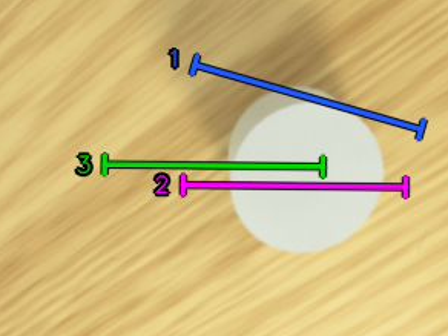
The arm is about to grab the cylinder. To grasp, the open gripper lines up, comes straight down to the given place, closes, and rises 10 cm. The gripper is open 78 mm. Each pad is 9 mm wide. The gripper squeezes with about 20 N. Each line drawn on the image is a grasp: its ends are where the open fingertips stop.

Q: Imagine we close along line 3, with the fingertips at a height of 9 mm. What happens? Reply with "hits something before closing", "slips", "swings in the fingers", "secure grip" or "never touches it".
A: hits something before closing
